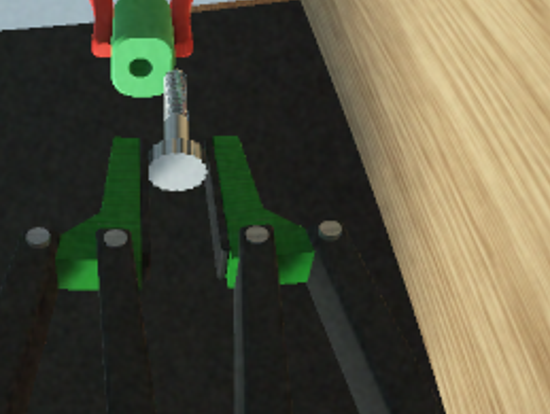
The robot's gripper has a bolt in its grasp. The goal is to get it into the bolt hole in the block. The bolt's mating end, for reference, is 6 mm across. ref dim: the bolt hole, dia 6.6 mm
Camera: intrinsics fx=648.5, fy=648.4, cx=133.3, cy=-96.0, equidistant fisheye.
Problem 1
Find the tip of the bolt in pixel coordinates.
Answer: (175, 76)
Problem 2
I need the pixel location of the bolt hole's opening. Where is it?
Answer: (140, 68)
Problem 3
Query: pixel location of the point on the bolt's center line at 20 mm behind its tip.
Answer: (176, 127)
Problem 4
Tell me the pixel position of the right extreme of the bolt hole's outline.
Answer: (152, 67)
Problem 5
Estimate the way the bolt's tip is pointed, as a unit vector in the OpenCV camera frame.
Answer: [0.04, -0.43, 0.90]
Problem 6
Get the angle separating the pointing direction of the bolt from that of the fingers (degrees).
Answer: 7.8°
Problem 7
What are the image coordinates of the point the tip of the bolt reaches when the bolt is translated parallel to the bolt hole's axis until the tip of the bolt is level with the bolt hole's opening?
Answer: (175, 75)
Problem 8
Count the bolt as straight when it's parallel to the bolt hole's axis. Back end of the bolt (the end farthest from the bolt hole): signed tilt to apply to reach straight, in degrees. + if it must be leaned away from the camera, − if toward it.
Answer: -4.7°
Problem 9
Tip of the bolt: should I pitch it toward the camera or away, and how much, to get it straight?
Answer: Away, 4.7°
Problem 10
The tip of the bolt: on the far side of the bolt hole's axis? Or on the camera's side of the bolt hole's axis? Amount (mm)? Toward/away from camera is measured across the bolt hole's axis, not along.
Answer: Far side, 3.4 mm
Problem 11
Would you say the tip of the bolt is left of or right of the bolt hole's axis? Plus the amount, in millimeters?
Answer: Right, 9.5 mm
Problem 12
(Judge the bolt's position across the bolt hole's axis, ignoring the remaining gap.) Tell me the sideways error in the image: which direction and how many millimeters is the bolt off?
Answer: Right, 9.5 mm
